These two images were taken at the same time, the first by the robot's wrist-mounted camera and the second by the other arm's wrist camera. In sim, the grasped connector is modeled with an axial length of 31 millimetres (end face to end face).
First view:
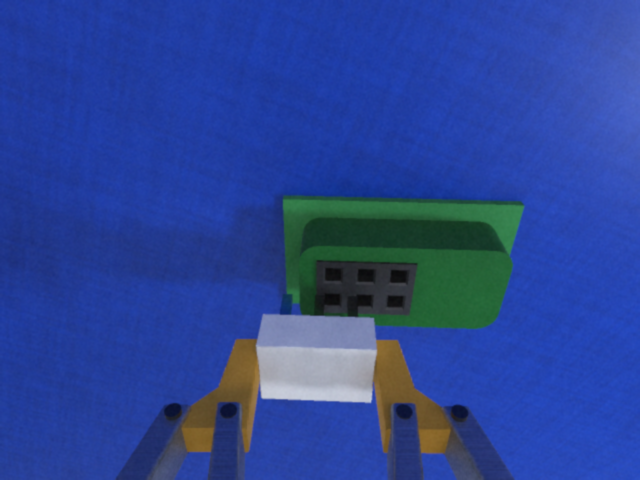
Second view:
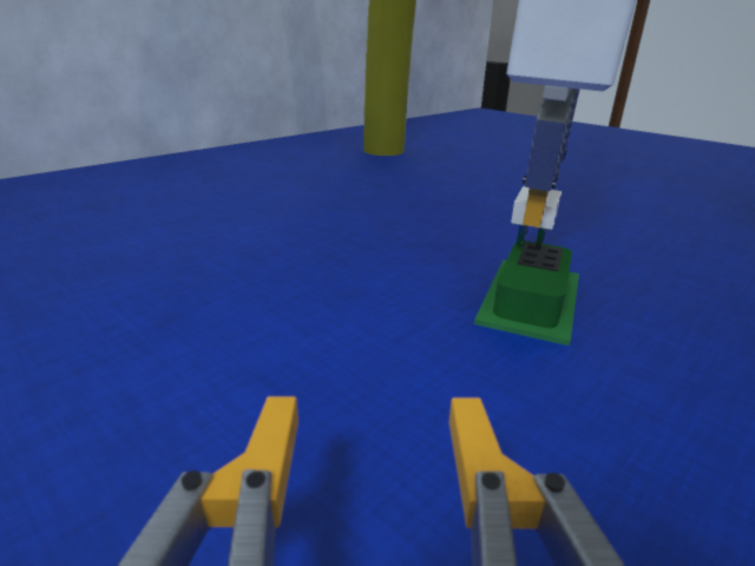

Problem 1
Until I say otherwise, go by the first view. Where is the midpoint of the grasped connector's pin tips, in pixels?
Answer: [319, 310]
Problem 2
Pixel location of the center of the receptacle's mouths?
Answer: [364, 289]
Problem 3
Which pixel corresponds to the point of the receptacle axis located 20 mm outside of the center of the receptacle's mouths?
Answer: [367, 327]
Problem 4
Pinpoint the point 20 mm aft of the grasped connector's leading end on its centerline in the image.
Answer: [317, 350]
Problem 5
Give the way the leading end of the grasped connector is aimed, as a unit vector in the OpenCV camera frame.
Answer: [0.04, -0.54, 0.84]
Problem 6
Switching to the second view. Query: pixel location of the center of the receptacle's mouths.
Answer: [540, 255]
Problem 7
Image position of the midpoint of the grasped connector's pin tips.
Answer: [530, 240]
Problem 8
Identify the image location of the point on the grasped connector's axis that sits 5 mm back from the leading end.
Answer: [532, 233]
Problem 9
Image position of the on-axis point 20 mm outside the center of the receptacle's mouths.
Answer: [546, 226]
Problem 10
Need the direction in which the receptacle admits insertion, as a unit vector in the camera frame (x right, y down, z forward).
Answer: [-0.03, 0.89, 0.45]
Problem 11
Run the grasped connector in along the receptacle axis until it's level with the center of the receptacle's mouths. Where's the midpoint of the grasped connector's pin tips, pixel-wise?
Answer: [530, 244]
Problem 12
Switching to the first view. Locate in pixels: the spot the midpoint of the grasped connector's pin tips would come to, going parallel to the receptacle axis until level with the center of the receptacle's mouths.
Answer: [320, 306]
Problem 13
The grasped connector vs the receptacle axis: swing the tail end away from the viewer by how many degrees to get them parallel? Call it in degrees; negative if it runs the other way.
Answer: 0
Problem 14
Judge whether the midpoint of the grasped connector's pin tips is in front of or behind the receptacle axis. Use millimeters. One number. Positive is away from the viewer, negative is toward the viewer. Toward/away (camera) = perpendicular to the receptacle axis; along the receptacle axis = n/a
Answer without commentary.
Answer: 8.2
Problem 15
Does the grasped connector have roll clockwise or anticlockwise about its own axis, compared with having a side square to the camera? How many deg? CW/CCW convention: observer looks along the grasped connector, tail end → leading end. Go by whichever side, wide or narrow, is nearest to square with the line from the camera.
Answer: 2° anticlockwise
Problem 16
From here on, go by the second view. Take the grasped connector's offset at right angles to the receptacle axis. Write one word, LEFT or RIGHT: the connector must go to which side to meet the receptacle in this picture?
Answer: RIGHT
